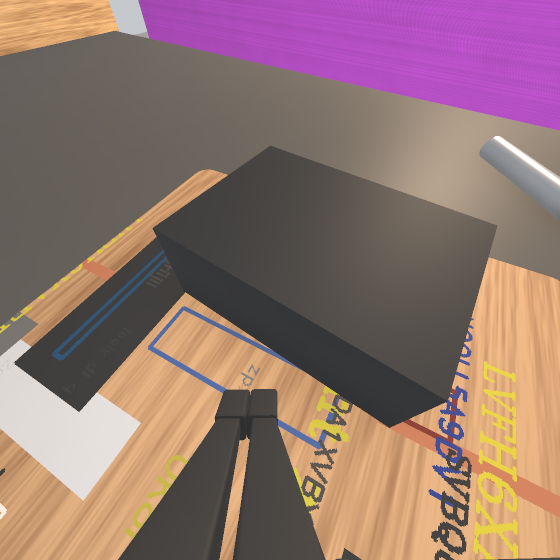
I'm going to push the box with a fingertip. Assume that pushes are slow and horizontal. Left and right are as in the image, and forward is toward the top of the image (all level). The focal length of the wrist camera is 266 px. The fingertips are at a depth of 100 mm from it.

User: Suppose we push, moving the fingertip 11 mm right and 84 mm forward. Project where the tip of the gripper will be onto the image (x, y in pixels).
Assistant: (280, 241)

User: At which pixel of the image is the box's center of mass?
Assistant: (319, 262)

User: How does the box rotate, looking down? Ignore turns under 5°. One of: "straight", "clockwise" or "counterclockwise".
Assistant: clockwise

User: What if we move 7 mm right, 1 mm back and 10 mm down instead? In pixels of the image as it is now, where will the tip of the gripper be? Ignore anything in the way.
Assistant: (270, 408)

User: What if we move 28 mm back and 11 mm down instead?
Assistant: (248, 492)

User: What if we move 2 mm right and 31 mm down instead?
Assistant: (260, 416)

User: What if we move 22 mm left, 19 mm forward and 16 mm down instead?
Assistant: (209, 363)

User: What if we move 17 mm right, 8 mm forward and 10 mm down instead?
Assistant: (293, 384)

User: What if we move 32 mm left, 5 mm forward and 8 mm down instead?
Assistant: (175, 392)
